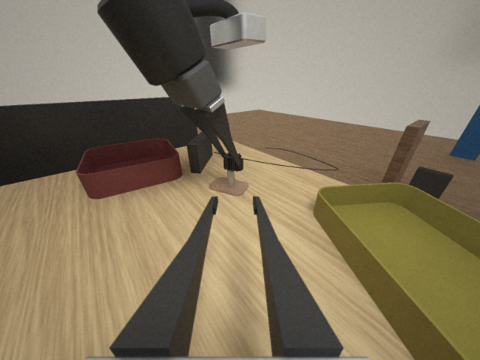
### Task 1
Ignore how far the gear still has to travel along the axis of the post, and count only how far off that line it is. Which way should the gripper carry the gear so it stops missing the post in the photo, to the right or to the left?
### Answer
It should carry it to the left.
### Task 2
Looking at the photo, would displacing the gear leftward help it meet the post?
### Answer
Yes
